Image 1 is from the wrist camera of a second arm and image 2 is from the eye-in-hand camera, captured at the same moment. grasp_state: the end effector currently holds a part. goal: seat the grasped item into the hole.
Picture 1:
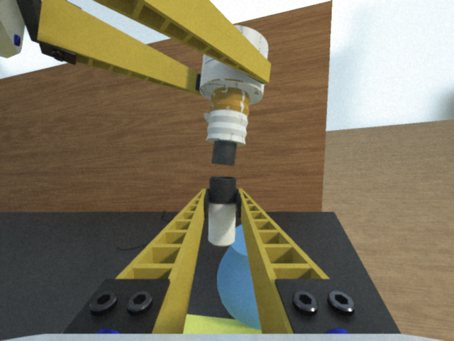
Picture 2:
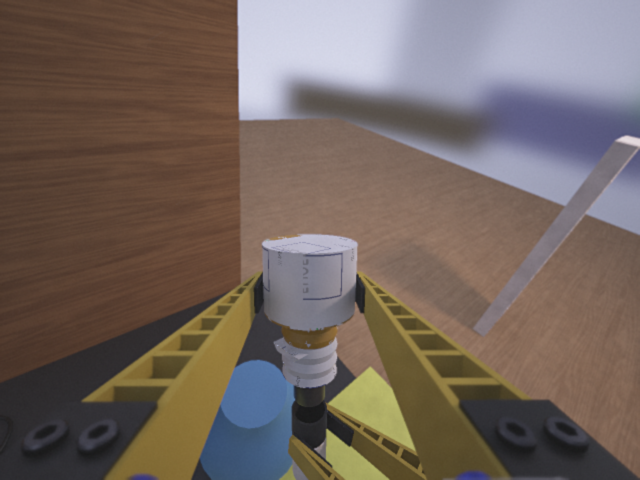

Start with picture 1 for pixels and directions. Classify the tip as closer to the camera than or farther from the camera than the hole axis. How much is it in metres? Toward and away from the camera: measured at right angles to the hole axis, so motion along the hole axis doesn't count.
0.000 m

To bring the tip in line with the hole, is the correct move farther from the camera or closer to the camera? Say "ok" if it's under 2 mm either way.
ok

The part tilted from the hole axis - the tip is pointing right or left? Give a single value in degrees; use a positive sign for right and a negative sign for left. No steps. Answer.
-5

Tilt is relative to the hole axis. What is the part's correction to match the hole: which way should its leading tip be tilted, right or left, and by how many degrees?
Right, 5 degrees

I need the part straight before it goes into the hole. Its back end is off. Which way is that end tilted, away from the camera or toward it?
Away from the camera.
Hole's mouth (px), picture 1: (222, 177)
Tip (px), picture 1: (223, 164)
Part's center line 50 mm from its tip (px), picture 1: (230, 102)
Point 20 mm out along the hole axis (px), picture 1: (223, 152)
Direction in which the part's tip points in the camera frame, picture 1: [-0.11, 0.99, 0.00]
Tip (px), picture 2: (309, 395)
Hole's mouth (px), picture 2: (309, 408)
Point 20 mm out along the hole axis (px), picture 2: (309, 382)
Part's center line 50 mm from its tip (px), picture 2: (309, 316)
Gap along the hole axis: 0.010 m
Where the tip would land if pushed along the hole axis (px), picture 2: (309, 408)
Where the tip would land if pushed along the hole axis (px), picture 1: (222, 177)
